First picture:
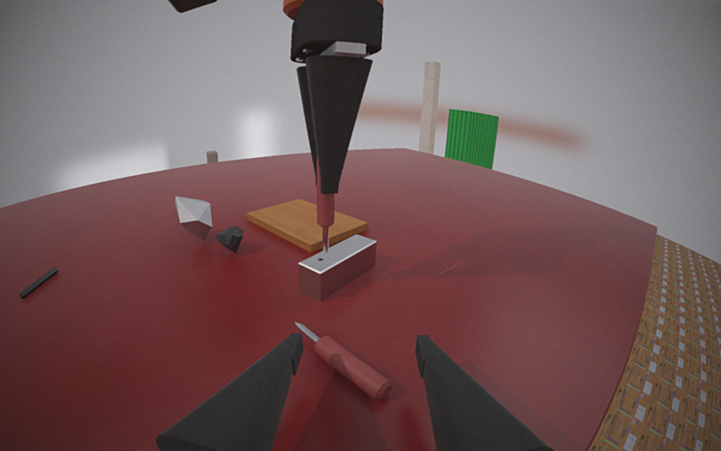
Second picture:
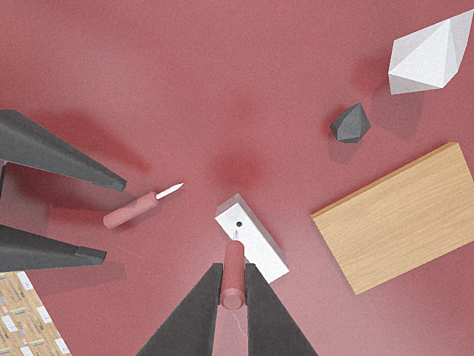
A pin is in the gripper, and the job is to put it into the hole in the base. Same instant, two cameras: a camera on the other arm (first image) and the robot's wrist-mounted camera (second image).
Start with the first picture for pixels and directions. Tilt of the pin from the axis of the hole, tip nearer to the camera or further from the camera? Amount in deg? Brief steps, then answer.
If it were straight, the pin would be seen about 62° from end-on
It's seen about 62° from end-on
Its tail end leans 62 - 62 = 0°
Answer: 0°

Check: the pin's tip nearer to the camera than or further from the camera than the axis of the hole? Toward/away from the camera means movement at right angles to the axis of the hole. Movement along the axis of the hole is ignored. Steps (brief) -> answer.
The first picture: tip at [325, 256], hole at [320, 259]
The second picture: tip at [236, 229], hole at [239, 224]
Let g be the gap along the axis, d the offset away from the first picture's camera, and s the offset to the right in the first picture
s ≈ 3.7 mm
In the first picture it looks 1.9 mm out along the axis: 0.88 g + 0.47 d = 1.9
In the second picture it looks -2.2 mm across the axis (right is positive): 0.98 d - 0.19 s = -2.2
Solving: g = 3.0 mm, d = -1.5 mm
Answer: nearer
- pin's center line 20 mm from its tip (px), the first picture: [325, 231]
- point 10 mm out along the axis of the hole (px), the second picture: [239, 230]
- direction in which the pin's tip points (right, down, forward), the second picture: [0.02, -0.24, 0.97]
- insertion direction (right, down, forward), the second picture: [0.02, -0.24, 0.97]
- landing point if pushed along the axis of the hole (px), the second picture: [236, 228]
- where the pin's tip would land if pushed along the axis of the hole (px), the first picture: [325, 260]

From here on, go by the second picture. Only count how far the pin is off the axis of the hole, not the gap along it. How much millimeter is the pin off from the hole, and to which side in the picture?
2.1 mm to the left
